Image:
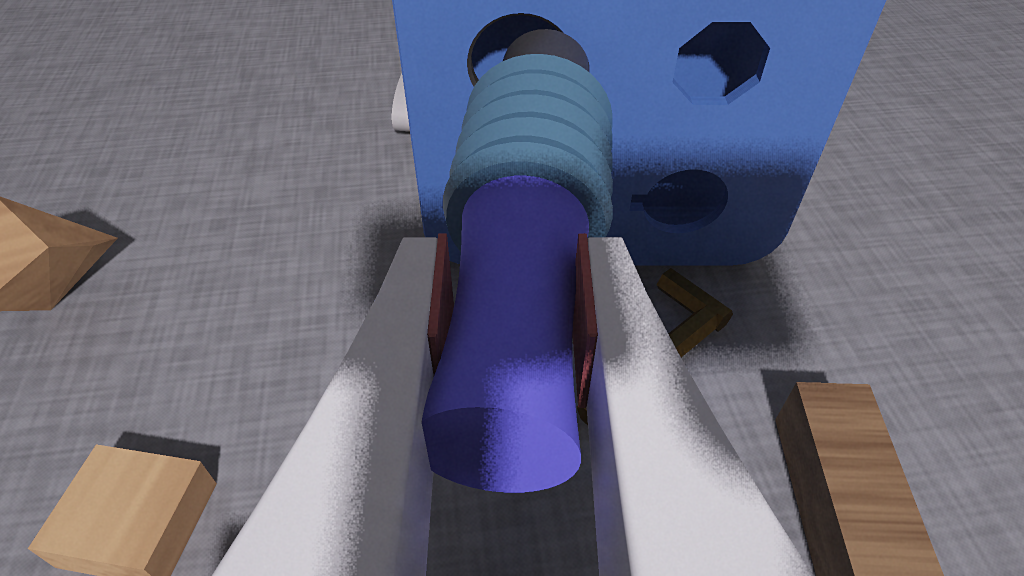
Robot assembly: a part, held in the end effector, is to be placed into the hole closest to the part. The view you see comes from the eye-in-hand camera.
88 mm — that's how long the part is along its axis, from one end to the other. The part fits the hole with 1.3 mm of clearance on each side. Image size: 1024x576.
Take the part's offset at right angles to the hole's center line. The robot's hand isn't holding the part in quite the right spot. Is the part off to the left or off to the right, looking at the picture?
It's off to the right.

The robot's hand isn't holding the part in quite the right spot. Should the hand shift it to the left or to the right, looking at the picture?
It should shift it to the left.

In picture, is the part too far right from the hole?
Yes

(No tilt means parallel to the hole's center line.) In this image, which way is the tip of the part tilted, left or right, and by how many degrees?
Right, 6 degrees
